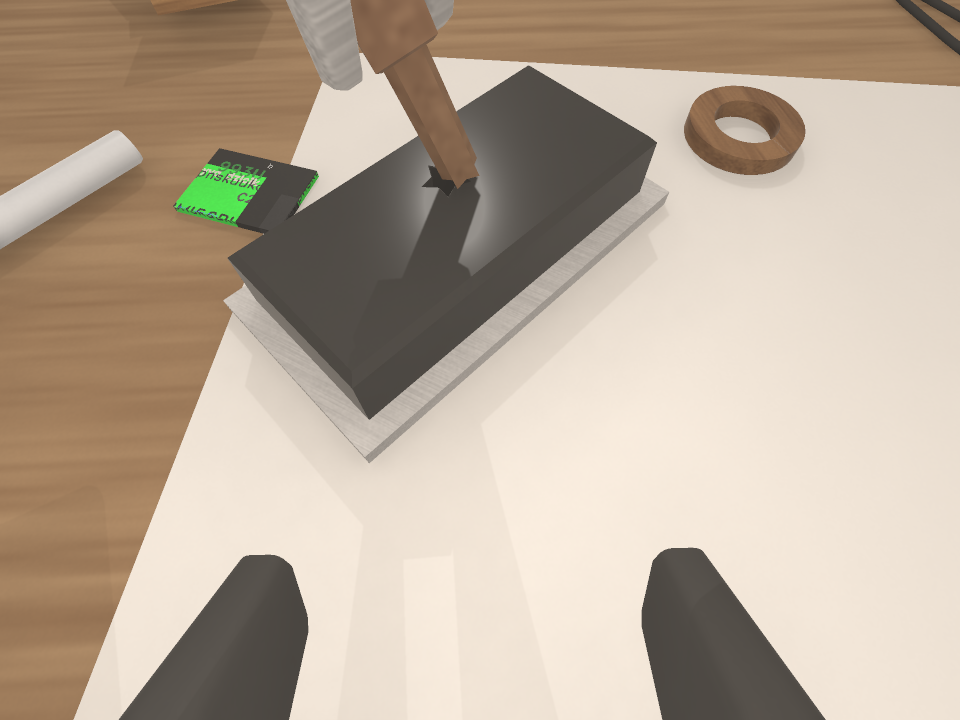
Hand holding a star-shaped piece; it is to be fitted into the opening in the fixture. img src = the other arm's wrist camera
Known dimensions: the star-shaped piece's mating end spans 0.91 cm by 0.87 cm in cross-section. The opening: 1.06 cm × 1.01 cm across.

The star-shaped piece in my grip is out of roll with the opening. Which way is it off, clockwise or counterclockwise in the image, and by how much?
Clockwise, by 21°.
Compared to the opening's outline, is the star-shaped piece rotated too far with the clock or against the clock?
with
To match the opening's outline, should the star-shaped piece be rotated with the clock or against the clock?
against
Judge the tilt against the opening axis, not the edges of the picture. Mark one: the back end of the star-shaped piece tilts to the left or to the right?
left
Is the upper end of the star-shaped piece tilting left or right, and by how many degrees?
Left, 19 degrees
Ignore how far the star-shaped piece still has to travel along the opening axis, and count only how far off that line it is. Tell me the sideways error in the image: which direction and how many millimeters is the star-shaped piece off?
Right, 3.8 mm
